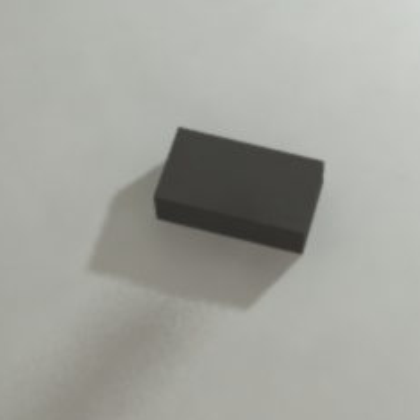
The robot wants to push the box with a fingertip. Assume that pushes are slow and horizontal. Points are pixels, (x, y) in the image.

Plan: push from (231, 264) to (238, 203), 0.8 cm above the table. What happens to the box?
It slides along with almost no turn.
